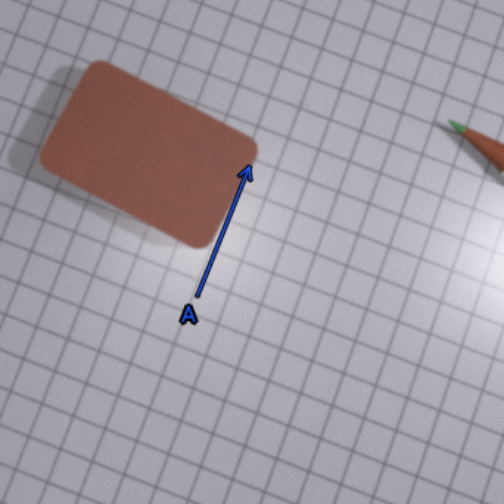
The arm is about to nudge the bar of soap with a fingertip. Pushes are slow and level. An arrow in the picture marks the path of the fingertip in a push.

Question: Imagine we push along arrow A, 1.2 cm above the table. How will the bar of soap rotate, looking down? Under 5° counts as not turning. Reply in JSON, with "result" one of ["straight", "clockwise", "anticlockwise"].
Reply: {"result": "anticlockwise"}

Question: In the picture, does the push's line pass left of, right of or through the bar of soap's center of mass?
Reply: Right of it

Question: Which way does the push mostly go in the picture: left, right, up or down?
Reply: up

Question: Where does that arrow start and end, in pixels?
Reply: From (197, 296) to (249, 167)
